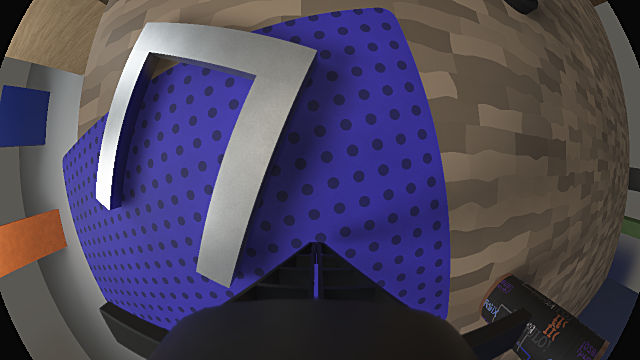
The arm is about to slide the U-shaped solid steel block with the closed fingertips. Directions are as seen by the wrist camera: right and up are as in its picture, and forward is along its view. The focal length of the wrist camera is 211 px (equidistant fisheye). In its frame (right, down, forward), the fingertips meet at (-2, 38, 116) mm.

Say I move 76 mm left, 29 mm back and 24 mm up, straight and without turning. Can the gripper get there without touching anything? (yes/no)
yes
